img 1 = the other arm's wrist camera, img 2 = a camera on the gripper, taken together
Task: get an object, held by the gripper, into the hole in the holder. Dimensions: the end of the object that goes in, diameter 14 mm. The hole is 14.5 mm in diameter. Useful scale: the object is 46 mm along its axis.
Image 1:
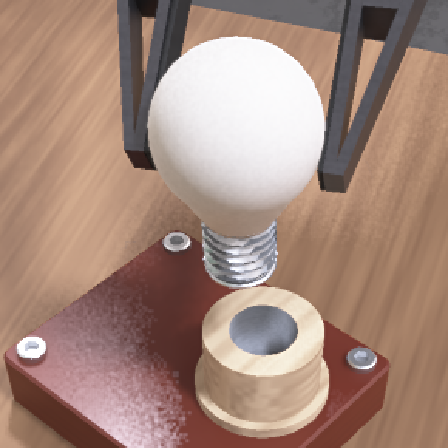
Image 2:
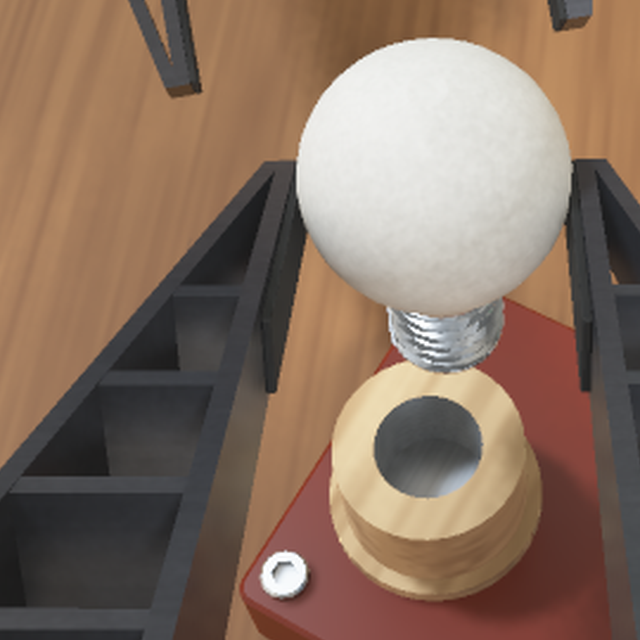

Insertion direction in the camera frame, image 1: [-0.01, 0.61, 0.79]
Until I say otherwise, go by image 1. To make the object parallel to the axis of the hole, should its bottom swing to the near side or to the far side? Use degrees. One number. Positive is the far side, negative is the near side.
-3
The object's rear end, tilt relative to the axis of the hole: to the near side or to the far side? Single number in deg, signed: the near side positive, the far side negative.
3
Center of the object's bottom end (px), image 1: [240, 264]
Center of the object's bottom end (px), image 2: [447, 326]
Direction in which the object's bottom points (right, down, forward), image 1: [0.01, 0.57, 0.82]
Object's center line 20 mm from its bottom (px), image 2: [439, 235]
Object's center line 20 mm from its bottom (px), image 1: [238, 183]
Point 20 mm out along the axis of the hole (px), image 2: [416, 379]
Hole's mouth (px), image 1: [263, 330]
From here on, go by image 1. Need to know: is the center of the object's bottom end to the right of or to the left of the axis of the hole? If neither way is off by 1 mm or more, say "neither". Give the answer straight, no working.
Left
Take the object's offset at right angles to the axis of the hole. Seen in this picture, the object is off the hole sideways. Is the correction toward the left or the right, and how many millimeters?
Toward the right, 4.8 mm
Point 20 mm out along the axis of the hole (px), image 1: [265, 258]
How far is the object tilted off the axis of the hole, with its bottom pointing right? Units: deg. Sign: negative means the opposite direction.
1
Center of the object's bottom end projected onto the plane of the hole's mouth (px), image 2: [457, 406]
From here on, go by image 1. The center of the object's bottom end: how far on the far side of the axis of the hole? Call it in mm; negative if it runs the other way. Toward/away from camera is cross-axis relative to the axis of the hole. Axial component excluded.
-4.7
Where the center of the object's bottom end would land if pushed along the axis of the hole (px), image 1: [239, 346]
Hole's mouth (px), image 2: [428, 446]
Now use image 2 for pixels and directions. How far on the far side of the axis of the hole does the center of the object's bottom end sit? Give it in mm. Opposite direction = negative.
5.0
